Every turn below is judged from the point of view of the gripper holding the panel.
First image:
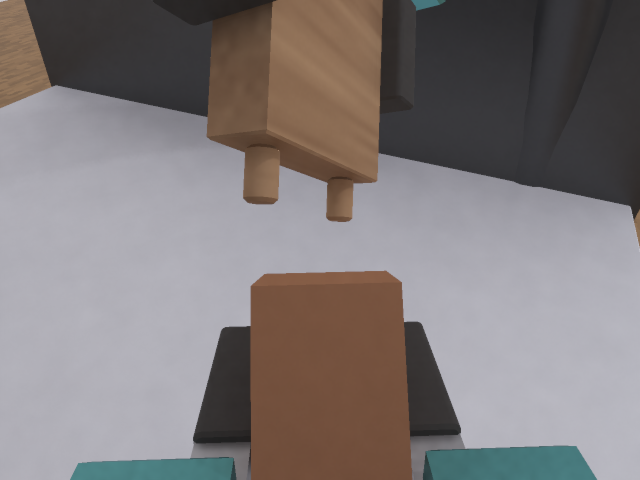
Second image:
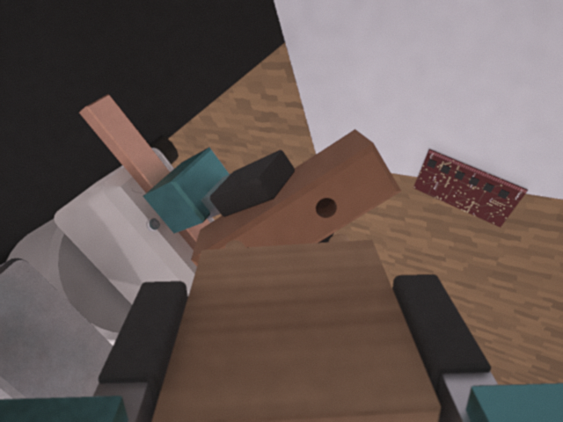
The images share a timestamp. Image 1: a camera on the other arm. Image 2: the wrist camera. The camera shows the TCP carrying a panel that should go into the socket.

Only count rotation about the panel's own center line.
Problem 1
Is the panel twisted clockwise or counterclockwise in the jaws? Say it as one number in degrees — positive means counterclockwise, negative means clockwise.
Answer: 2.4
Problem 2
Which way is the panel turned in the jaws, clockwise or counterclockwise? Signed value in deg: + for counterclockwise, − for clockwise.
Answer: 2.4
